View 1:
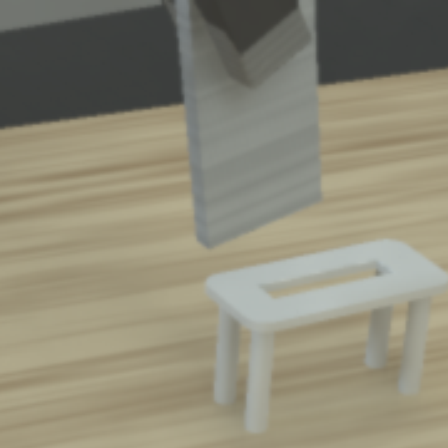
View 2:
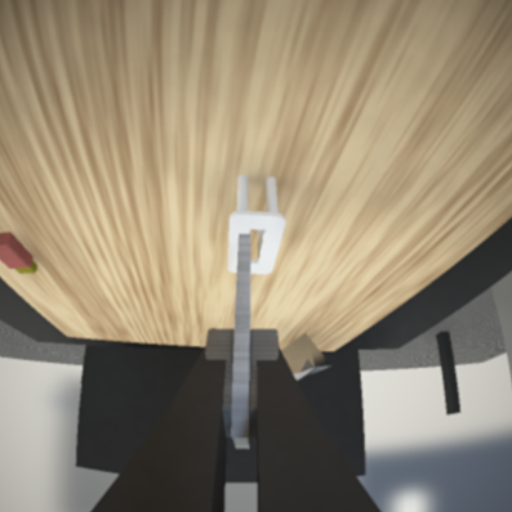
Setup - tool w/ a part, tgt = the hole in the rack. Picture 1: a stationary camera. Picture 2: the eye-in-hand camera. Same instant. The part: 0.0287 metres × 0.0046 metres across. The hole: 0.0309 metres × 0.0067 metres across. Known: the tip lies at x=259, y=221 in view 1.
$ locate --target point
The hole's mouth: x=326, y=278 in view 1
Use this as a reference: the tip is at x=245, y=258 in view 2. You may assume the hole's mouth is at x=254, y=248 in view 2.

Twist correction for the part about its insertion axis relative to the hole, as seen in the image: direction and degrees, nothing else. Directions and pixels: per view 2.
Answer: clockwise 5°
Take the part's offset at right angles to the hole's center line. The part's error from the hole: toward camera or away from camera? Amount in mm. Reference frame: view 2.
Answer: Toward camera, 22.7 mm.
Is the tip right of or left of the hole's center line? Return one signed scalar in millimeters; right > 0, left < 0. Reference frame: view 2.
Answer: -4.2
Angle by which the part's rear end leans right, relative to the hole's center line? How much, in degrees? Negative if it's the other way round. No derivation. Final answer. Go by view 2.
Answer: 0
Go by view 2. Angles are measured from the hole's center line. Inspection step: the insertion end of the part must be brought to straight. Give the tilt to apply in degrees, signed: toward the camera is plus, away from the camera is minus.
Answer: 9°
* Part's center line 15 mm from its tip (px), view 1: x=255, y=155
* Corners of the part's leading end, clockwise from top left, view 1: x=196, y=241, x=309, y=193, x=322, y=201, x=209, y=250
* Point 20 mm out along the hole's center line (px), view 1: x=335, y=192
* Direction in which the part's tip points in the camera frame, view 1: [0.09, 0.73, 0.67]
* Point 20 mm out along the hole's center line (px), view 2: x=255, y=283
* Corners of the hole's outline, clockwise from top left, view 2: x=250, y=229, x=265, y=230, x=258, y=264, x=246, y=263
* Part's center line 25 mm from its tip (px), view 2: x=244, y=311
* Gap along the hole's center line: 20.0 mm
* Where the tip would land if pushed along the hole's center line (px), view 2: x=245, y=219
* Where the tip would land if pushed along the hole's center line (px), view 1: x=253, y=309
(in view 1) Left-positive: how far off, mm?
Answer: 15.2 mm
